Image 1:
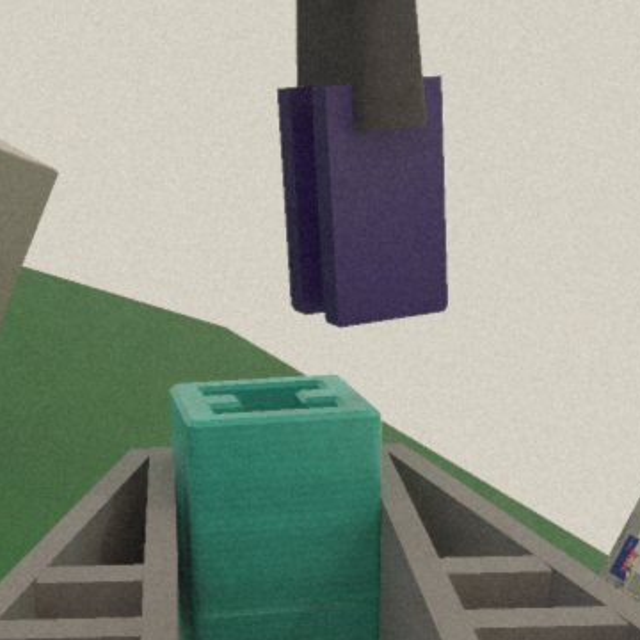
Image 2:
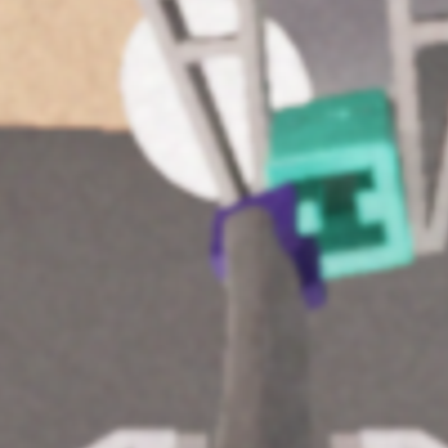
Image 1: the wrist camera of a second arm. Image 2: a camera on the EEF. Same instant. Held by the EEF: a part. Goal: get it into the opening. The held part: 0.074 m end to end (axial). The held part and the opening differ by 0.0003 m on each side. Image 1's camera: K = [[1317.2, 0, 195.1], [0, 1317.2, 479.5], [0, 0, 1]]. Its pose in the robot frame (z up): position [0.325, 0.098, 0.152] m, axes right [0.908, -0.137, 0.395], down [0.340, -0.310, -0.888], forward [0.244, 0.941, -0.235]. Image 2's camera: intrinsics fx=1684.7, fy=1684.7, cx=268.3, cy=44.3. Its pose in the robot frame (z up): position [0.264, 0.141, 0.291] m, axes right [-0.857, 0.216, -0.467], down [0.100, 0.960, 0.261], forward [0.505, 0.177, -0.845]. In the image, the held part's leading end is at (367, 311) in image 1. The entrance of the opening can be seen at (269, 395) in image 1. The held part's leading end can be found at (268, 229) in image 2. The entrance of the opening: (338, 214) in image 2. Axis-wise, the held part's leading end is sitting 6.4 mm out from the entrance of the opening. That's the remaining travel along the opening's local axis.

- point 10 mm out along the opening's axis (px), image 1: (266, 263)

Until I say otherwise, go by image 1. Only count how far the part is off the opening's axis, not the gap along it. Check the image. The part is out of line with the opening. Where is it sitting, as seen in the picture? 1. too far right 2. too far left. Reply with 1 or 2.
1

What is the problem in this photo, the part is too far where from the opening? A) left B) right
B
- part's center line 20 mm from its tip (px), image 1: (354, 26)
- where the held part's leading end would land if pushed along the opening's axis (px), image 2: (271, 209)
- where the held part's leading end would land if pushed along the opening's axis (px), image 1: (367, 395)
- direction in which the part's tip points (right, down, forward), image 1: [0.09, 0.95, 0.30]
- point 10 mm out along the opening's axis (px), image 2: (338, 246)

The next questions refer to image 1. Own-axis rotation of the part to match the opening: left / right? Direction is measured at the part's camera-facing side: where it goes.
left

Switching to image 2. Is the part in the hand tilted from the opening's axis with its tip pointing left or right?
left

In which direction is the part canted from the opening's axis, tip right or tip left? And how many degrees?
left, 3°
